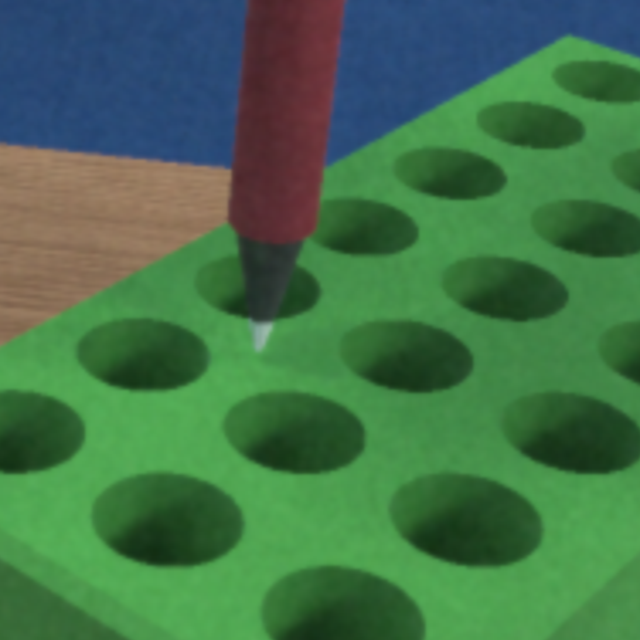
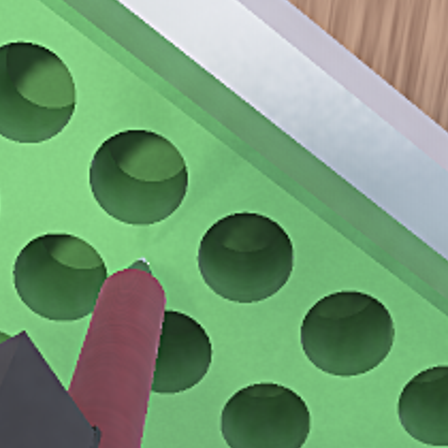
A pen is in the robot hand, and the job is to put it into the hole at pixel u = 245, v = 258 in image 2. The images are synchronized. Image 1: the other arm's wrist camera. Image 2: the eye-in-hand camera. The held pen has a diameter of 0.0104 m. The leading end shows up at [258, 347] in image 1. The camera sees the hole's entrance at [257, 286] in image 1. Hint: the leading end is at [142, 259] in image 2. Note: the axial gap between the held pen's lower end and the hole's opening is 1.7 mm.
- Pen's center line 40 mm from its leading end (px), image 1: [291, 41]
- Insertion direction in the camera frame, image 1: [-0.02, 0.84, 0.54]
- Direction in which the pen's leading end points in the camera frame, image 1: [-0.02, 0.84, 0.54]
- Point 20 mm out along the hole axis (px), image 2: [245, 304]
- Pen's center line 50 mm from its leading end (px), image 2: [108, 397]
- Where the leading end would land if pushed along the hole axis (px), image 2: [143, 256]
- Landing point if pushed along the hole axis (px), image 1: [257, 359]
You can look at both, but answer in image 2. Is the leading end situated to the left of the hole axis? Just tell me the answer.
Yes
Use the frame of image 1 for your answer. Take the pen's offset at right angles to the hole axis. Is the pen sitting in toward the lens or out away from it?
in
